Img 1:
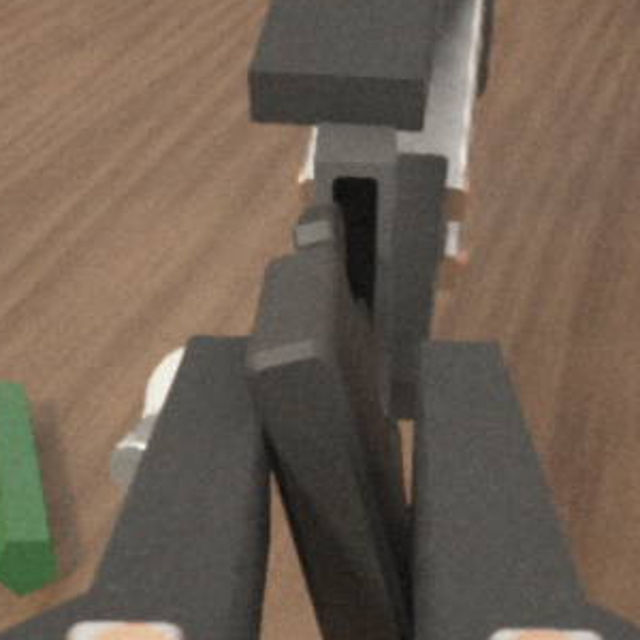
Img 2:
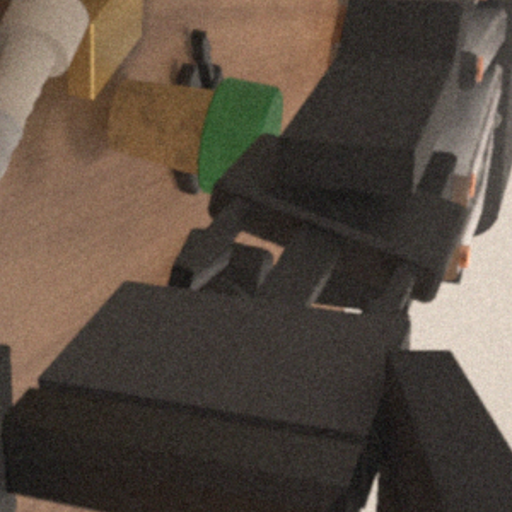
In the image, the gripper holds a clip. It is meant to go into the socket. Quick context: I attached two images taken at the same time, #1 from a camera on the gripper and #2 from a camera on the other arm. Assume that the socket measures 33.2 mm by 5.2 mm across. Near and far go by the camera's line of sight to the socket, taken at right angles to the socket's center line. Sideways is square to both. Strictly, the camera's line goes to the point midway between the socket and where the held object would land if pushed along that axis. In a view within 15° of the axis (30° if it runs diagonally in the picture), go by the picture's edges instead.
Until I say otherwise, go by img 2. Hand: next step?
Roll the clip 16° clockwise, as seen from its tail end. Then slide it straight in.

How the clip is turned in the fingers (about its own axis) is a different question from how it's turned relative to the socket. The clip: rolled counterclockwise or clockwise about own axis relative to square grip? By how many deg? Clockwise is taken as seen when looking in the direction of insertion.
counterclockwise, 16°

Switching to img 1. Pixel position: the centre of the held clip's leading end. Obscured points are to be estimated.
[352, 327]

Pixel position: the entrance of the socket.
[351, 317]

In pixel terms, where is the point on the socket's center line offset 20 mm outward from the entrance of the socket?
[350, 396]

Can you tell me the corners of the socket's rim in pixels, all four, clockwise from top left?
[331, 176], [379, 177], [370, 451], [325, 450]

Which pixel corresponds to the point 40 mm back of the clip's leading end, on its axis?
[344, 507]

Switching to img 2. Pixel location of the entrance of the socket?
[263, 330]

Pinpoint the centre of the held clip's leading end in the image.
[271, 318]

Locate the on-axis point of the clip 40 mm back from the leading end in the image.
[346, 203]

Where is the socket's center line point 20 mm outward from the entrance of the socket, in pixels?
[303, 263]

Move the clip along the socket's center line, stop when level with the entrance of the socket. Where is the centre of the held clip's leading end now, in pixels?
[264, 329]

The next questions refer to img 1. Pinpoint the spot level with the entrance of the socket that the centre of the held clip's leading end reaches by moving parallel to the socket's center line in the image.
[352, 316]

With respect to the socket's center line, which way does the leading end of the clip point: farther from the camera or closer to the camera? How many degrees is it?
farther, 1°
